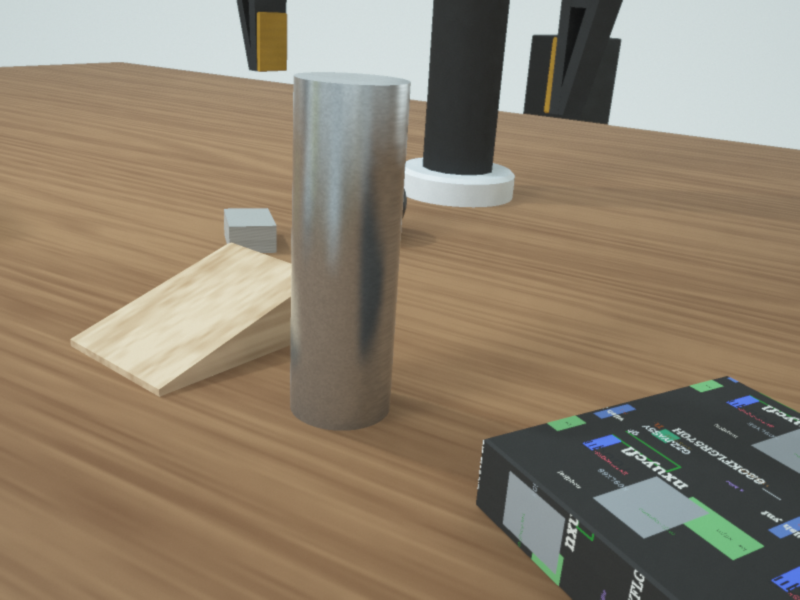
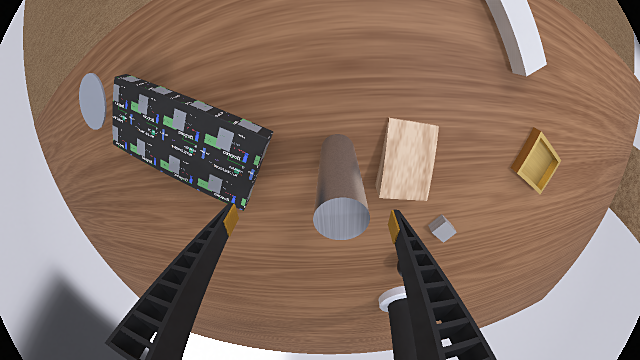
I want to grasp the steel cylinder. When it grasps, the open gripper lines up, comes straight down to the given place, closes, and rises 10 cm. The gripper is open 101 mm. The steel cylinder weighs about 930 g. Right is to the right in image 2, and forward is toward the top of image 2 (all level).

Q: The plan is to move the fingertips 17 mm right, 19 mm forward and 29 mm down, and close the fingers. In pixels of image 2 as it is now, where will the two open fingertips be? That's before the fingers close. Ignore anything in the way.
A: (267, 167) and (407, 171)

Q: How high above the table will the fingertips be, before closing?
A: 86 mm

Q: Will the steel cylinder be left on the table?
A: Yes

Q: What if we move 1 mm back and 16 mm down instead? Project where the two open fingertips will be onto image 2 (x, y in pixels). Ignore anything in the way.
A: (245, 198) and (384, 203)

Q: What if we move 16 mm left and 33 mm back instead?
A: (229, 242) and (359, 250)
